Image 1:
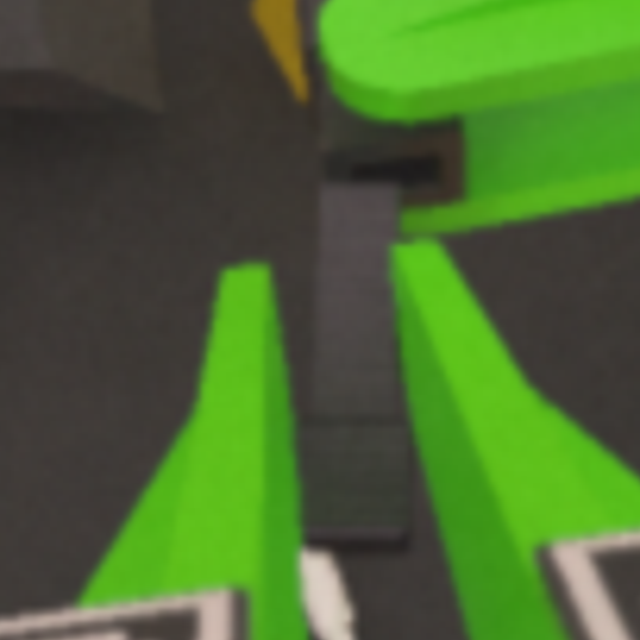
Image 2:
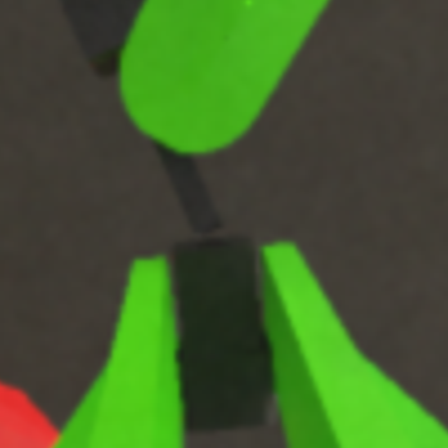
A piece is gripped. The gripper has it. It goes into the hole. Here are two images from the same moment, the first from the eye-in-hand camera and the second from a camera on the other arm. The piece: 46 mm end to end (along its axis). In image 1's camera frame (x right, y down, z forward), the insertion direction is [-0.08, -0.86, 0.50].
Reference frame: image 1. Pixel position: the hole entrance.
(396, 177)

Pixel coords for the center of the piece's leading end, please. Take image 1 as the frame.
(361, 192)

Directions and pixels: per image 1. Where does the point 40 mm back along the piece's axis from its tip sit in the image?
(352, 501)

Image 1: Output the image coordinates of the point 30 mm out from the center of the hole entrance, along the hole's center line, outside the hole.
(423, 367)

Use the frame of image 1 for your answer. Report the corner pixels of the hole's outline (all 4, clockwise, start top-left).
(354, 167), (436, 156), (438, 187), (357, 197)

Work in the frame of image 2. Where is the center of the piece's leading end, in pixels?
(209, 231)

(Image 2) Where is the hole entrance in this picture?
(212, 242)

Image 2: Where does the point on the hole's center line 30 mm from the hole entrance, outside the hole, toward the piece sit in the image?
(192, 51)

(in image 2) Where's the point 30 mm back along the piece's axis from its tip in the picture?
(135, 63)

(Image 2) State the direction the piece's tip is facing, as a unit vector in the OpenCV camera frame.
[0.41, 0.90, 0.12]

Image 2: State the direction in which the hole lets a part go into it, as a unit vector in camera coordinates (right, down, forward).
[0.11, 0.95, 0.28]

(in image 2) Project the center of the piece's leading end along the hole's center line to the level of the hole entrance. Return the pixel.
(210, 240)

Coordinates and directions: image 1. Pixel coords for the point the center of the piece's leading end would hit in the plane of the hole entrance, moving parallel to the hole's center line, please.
(360, 183)

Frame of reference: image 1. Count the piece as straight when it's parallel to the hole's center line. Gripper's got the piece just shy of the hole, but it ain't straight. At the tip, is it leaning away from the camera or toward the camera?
Toward

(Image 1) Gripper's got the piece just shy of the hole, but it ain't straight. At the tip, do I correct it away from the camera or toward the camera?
Away

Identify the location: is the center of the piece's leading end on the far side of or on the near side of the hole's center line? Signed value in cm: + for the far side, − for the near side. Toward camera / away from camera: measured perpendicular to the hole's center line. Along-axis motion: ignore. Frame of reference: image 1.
0.0

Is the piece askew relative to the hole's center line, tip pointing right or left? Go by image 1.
right

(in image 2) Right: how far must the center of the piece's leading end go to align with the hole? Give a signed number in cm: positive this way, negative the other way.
0.0

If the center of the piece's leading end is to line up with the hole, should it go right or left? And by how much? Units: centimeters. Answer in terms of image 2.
0.0 cm

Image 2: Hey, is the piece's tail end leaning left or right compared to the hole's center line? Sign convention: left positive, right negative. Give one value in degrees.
18

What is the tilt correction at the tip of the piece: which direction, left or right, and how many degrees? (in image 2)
Left, 18°
